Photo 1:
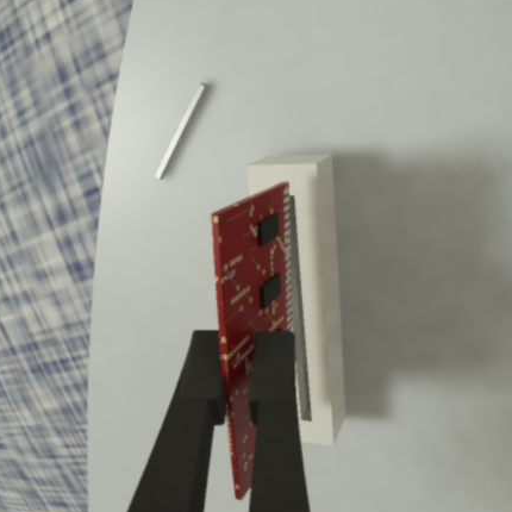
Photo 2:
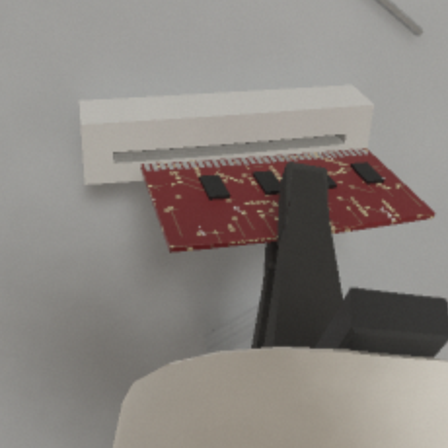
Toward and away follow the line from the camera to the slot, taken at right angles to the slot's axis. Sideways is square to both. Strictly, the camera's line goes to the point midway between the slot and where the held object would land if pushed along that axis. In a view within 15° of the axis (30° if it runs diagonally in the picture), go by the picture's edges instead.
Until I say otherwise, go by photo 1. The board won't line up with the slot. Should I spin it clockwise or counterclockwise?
Spin it 2° counterclockwise.

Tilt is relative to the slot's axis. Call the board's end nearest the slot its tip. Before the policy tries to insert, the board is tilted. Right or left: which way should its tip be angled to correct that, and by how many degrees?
Left, 3 degrees

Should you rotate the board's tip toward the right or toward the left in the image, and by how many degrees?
Toward the left, 3°

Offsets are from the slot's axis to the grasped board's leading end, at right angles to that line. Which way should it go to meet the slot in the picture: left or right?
Right

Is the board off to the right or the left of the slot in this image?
The left

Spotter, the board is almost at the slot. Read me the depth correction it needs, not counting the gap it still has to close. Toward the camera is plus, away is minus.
-4 mm
